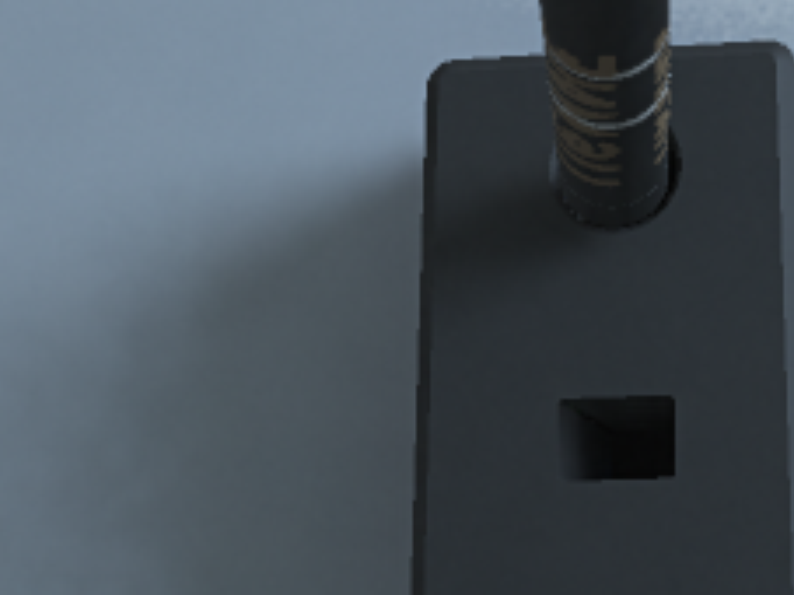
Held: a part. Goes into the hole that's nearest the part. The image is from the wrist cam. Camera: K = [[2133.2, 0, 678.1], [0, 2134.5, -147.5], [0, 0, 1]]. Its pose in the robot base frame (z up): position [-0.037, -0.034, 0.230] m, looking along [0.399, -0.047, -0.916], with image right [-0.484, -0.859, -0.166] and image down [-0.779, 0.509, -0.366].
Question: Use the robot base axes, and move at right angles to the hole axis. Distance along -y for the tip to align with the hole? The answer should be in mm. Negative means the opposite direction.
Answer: 0.5
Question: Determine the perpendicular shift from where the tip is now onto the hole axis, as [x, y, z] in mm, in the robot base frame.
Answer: [1.7, -0.5, 0.0]
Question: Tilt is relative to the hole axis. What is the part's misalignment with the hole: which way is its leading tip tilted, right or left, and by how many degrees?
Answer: Left, 9.9 degrees
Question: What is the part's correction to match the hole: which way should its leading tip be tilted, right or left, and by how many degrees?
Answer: Right, 9.9 degrees
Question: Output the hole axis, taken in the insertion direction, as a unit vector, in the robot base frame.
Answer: [0.00, 0.00, -1.00]
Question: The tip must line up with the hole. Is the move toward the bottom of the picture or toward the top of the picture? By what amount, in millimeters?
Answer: 1.7 mm up
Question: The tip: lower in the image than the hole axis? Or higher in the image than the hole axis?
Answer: Lower
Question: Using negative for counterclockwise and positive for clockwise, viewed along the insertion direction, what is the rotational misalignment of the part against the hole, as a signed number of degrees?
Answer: -10.8°
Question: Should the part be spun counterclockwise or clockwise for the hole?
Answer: Clockwise
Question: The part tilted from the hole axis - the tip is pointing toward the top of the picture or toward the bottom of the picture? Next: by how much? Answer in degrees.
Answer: 7.8 degrees down
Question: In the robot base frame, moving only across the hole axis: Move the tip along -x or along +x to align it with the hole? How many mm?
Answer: 1.7 mm +x
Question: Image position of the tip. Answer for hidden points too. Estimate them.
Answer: (613, 177)
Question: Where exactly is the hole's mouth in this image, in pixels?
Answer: (615, 166)
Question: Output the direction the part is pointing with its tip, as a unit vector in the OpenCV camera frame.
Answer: [-0.01, 0.49, 0.87]
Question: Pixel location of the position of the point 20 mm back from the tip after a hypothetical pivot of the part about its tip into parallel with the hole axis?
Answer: (574, 131)
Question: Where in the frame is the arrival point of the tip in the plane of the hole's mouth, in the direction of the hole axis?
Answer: (618, 182)
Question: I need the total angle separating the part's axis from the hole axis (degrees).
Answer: 12.6
